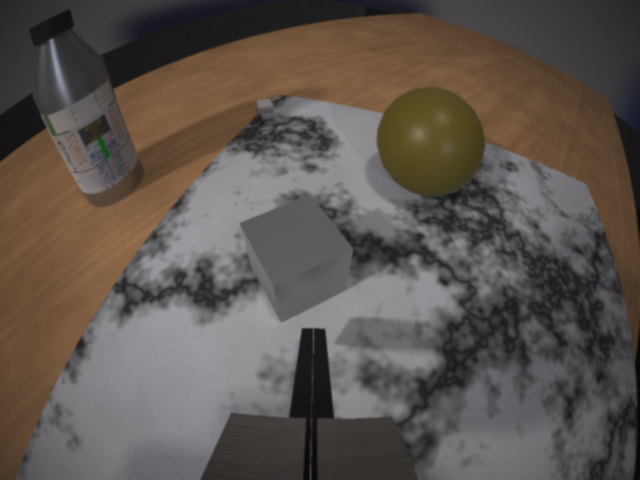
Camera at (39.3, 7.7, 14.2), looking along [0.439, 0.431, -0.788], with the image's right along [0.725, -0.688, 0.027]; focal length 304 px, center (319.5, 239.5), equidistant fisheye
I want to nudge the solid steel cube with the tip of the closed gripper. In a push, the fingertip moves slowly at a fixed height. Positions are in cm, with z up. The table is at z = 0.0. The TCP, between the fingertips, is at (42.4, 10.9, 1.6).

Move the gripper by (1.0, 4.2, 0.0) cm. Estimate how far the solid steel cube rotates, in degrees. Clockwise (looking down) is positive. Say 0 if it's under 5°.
45

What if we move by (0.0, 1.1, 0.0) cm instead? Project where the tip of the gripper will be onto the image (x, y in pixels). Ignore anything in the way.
(296, 322)

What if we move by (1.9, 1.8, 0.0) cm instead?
(316, 287)

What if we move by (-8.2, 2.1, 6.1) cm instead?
(42, 377)

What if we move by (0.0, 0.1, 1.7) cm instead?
(311, 323)
